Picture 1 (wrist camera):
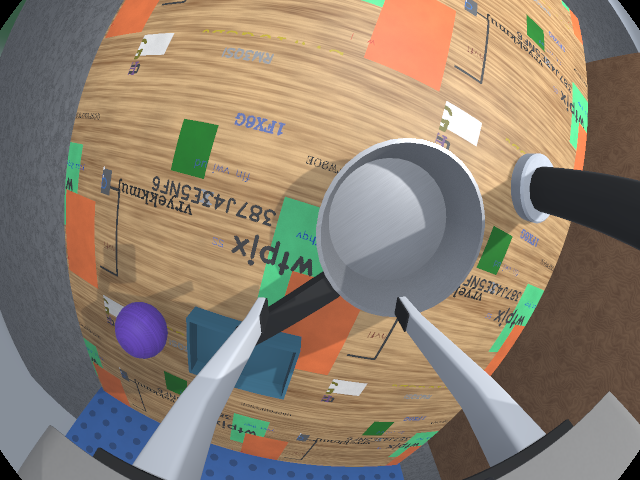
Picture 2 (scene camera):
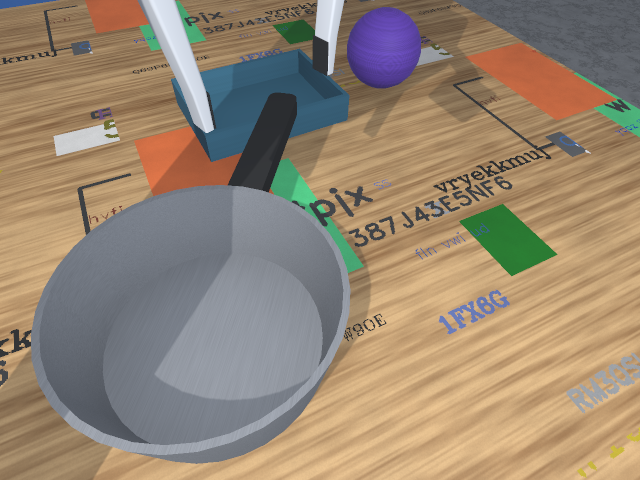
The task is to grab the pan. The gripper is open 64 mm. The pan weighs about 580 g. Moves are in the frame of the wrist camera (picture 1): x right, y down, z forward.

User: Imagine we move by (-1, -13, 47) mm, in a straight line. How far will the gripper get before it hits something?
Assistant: All the way

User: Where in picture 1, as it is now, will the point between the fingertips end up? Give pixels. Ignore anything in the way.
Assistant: (328, 269)
